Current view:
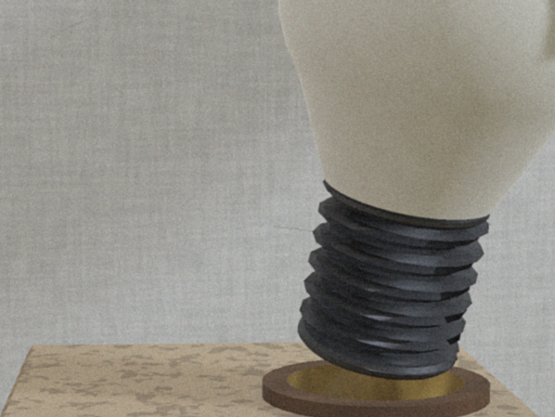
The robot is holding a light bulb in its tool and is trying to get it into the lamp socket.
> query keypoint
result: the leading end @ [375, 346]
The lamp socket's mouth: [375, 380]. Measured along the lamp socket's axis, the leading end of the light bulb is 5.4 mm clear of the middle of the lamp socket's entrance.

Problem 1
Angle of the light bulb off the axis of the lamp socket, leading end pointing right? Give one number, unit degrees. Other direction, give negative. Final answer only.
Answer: -10
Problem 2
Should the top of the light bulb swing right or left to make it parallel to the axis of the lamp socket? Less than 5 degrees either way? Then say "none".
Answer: left
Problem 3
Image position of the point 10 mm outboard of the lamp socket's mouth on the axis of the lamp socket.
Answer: [376, 317]
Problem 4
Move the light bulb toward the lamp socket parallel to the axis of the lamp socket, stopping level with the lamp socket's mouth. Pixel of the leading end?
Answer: [375, 380]
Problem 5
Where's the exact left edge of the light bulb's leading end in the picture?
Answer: [301, 332]
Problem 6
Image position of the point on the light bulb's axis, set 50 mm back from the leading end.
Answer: [442, 30]
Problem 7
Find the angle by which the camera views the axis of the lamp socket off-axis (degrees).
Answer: 78 degrees
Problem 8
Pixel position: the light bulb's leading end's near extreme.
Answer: [372, 376]
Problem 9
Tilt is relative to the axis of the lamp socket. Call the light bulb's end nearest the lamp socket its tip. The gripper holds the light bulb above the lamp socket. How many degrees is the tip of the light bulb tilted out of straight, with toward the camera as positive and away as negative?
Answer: -12°
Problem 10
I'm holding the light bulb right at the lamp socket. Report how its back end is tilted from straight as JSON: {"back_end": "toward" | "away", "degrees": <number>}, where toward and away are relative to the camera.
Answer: {"back_end": "toward", "degrees": 12}
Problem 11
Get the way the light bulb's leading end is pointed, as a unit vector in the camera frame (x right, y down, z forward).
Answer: [-0.15, 0.92, 0.36]
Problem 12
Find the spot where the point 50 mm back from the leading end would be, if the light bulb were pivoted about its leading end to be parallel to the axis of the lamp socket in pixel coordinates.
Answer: [379, 20]
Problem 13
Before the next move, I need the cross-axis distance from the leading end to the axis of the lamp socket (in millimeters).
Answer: 0.2 mm
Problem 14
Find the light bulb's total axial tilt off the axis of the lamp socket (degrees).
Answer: 16 degrees
